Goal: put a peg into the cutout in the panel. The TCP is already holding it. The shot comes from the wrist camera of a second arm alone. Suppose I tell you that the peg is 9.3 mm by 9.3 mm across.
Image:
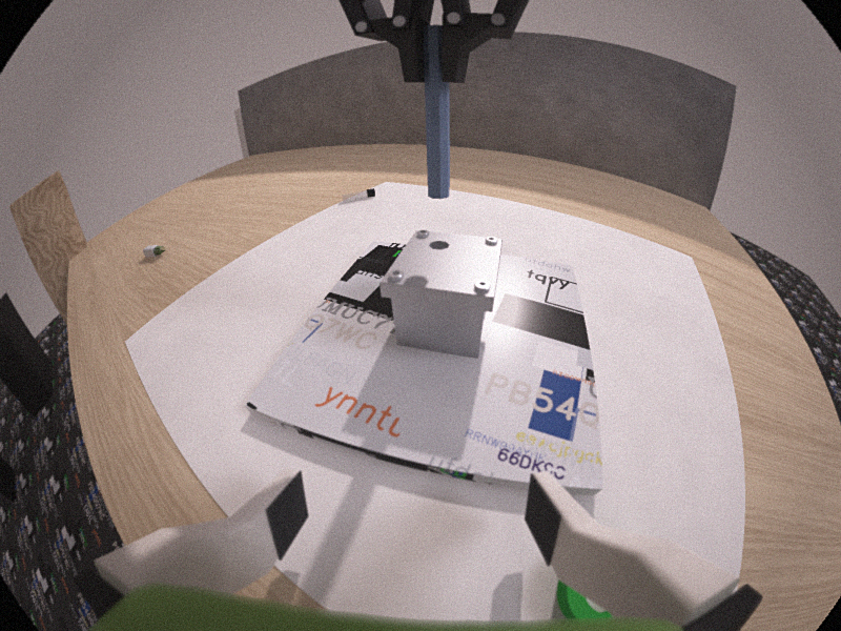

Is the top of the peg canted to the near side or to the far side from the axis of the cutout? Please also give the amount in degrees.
0.0°
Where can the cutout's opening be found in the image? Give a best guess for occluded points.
(439,245)
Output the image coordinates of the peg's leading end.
(438,195)
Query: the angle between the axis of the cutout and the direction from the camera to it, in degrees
63.2°
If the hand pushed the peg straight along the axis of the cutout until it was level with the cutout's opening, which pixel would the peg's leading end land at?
(439,245)
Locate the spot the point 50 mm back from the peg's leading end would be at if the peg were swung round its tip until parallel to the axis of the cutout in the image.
(437,86)
